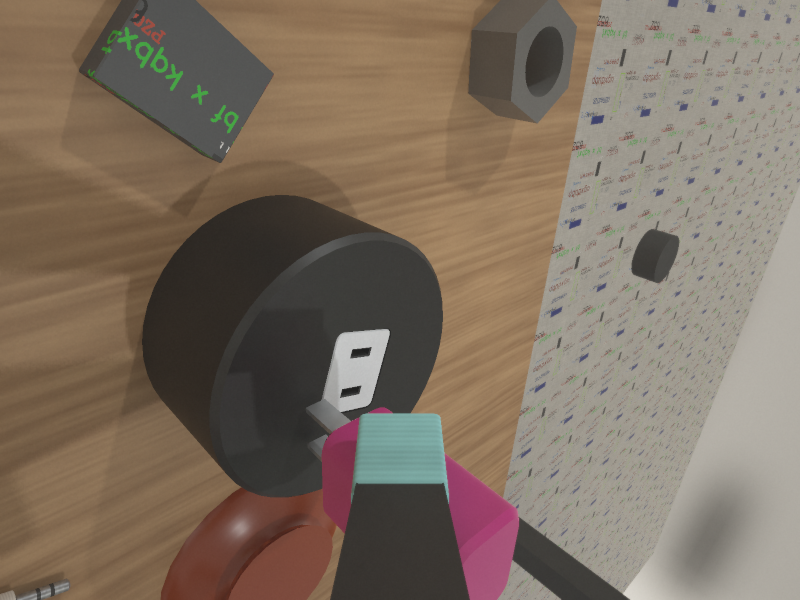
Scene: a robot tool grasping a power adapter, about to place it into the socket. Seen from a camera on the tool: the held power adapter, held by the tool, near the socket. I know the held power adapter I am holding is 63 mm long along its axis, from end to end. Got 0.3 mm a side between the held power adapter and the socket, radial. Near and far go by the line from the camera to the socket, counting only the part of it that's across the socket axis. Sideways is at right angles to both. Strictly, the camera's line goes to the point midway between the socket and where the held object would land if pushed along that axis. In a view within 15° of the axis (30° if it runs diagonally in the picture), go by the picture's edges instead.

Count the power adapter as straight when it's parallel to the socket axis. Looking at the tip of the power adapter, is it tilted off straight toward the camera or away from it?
Away
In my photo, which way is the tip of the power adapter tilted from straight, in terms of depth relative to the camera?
Away from the camera
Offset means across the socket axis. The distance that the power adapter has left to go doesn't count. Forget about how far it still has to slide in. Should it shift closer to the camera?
No
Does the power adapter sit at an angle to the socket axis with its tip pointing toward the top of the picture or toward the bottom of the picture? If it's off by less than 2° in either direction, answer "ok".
ok
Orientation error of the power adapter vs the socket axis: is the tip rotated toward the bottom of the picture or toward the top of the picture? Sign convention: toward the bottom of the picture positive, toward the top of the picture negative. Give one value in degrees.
-1
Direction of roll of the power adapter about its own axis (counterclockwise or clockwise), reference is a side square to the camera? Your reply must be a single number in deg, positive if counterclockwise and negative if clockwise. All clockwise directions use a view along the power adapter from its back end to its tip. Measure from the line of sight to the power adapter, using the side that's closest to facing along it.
-33
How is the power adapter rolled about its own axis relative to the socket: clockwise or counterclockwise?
Counterclockwise
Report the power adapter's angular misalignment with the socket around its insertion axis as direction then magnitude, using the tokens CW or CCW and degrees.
CCW 17
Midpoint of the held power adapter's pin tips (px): (315, 422)
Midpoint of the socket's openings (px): (355, 372)
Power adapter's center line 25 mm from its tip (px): (371, 474)
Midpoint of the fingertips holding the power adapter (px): (399, 495)
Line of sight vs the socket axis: 51°
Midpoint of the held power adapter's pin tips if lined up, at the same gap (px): (358, 374)
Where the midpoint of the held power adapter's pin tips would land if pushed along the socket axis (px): (312, 420)
